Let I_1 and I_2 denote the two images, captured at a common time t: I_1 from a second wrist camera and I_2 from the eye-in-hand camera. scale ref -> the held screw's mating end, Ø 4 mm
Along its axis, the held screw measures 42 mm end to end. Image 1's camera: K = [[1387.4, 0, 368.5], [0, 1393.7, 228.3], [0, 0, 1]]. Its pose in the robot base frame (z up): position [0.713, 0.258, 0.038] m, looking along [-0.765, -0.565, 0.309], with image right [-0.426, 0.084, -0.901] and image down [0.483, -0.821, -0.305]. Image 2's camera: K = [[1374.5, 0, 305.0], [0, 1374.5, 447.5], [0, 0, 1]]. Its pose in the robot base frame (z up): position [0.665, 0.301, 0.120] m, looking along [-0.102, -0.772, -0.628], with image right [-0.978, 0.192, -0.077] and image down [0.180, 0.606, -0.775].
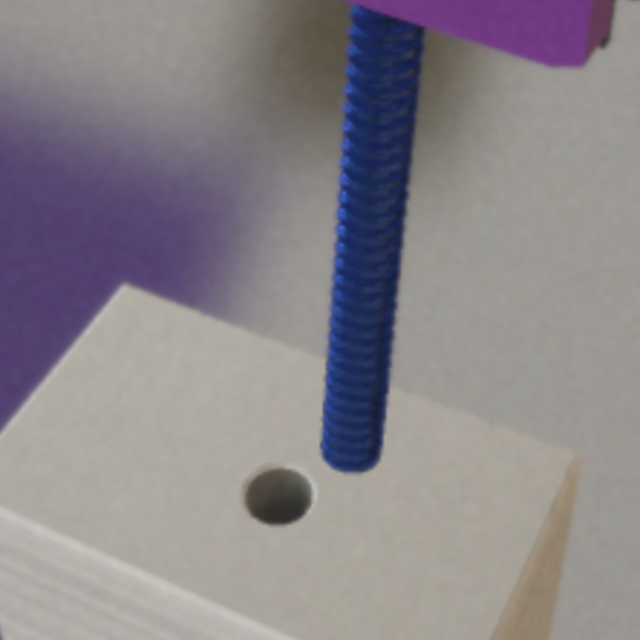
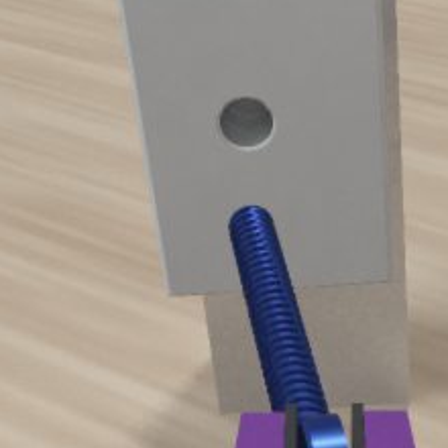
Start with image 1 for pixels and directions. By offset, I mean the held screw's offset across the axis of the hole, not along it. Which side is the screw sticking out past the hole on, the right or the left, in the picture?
right

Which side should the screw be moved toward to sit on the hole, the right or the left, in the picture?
left

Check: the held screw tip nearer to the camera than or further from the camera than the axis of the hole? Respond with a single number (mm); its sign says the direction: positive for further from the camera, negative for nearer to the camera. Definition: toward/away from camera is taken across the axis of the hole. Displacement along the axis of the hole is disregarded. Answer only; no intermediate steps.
-2.7

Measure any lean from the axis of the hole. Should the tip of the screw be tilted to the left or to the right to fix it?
The tip should be tilted to the right.

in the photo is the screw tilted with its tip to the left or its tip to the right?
left

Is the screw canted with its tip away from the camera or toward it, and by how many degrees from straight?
Tip toward the camera, 8°
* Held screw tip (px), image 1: (351, 453)
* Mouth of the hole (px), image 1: (279, 494)
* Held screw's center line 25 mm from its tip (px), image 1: (380, 112)
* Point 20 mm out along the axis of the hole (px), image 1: (263, 293)
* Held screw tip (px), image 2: (250, 224)
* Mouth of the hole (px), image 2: (246, 124)
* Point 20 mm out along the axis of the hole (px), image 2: (237, 241)
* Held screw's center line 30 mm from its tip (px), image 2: (306, 435)
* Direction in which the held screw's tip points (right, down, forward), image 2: [-0.16, -0.61, 0.78]
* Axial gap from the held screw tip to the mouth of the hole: 7.8 mm
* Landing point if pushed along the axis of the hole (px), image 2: (253, 180)
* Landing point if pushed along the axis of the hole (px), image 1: (352, 523)

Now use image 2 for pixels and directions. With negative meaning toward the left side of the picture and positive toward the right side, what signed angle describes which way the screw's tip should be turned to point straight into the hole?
+9°

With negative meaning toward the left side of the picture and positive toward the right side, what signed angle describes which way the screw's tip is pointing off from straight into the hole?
-9°
